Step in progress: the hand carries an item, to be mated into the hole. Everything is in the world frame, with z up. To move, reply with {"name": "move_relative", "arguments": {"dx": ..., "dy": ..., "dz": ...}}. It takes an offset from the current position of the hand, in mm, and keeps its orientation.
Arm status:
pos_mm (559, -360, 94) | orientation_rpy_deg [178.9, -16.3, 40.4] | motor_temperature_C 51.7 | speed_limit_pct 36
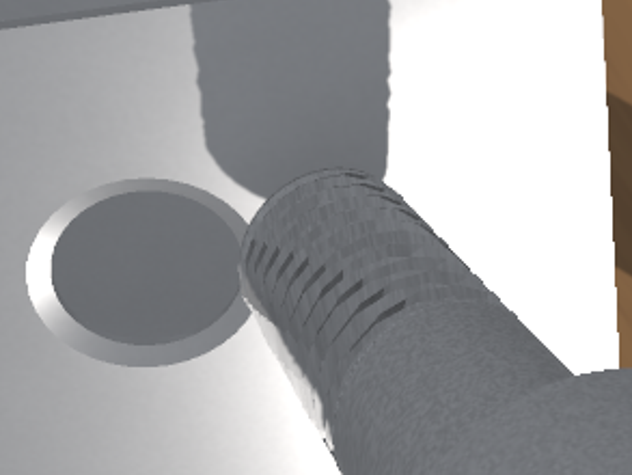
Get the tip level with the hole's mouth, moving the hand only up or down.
{"name": "move_relative", "arguments": {"dx": 0, "dy": 0, "dz": -7}}
